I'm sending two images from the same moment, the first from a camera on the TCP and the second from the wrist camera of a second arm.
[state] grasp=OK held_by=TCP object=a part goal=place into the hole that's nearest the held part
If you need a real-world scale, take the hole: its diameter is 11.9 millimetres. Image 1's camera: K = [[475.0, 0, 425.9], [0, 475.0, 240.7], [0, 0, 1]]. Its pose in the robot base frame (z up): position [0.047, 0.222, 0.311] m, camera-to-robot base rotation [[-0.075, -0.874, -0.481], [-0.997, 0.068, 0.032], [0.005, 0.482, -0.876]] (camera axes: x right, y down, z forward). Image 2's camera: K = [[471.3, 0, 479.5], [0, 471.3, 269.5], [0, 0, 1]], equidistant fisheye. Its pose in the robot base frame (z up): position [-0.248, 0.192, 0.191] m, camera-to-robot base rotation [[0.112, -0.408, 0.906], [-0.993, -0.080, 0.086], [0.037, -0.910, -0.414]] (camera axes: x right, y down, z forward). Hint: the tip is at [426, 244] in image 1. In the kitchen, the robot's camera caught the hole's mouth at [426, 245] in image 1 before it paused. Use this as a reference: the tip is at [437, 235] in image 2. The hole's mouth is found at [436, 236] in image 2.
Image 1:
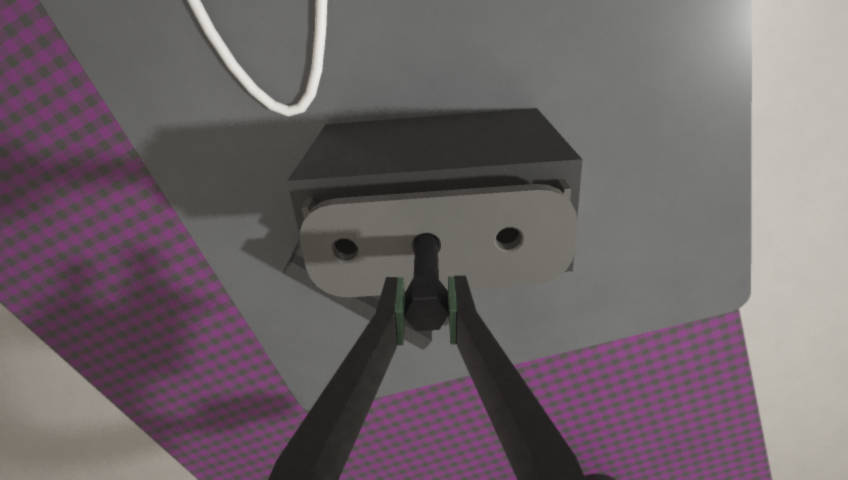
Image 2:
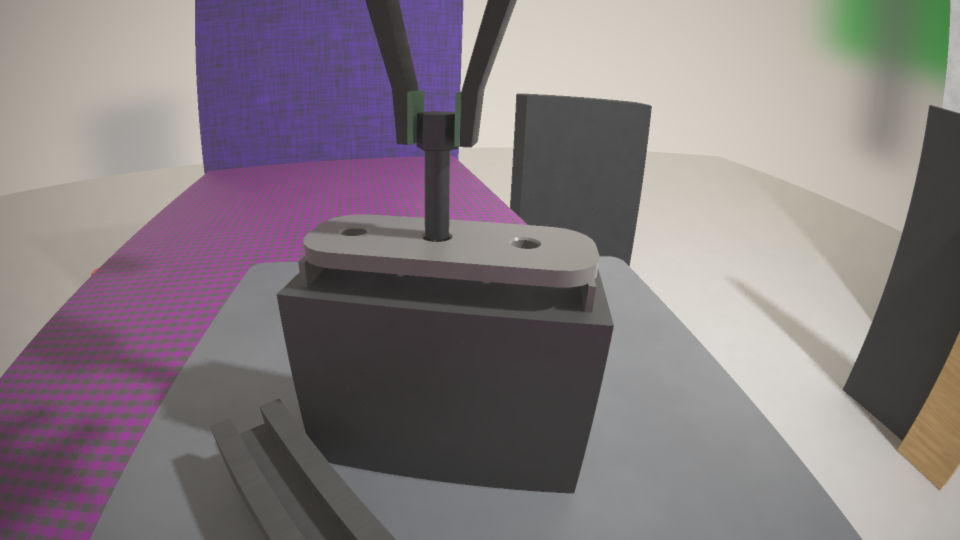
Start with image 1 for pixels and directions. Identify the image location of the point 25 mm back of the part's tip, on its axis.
[426, 274]
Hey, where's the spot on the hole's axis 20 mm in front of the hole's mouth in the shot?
[426, 268]
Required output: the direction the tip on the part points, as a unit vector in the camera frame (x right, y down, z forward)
[0.00, -0.48, 0.88]
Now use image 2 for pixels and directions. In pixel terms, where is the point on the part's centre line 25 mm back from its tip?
[437, 179]
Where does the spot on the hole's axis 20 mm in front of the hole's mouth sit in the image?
[437, 191]
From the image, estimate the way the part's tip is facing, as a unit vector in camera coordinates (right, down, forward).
[-0.03, 0.91, 0.41]
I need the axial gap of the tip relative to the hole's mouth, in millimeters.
0.2
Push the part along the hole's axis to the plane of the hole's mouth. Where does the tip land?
[436, 235]
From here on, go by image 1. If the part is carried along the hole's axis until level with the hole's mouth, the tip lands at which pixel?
[426, 244]
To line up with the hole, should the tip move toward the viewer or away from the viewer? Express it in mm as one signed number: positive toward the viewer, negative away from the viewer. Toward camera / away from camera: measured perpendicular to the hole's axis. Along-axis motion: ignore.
-0.4
